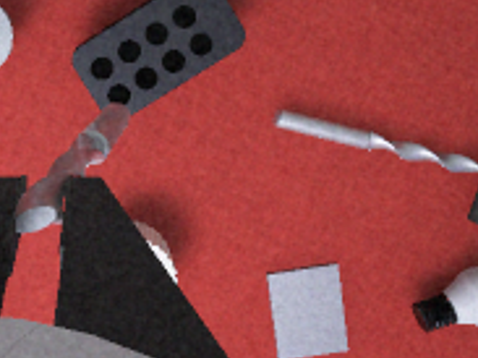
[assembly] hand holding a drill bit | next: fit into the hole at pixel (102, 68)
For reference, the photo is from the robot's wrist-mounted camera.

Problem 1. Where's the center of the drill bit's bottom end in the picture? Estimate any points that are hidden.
[116, 116]

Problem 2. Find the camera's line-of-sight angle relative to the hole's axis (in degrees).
5°

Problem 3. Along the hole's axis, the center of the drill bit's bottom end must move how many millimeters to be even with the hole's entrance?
Can't tell exactly when looking along the axis: roughly 80 to 114 mm. A side view would help.

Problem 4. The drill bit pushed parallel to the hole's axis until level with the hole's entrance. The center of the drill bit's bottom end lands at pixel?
[111, 87]

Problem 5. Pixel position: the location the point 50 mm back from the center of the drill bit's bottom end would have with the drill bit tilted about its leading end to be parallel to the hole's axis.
[121, 143]

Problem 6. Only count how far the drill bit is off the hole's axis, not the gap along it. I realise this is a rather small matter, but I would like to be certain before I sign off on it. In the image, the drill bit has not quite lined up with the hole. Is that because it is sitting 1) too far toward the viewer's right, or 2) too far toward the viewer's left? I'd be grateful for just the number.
1

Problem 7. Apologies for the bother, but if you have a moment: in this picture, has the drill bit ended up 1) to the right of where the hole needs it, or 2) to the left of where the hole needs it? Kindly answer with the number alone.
1

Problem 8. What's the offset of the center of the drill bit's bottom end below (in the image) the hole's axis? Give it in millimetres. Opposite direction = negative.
9.4

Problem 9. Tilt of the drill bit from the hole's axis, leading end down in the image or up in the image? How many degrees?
Up, 1°

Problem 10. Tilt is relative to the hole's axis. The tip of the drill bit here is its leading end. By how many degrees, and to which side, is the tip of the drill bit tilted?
10° to the right

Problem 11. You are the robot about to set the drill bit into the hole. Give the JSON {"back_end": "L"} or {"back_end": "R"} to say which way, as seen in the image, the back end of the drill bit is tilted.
{"back_end": "L"}
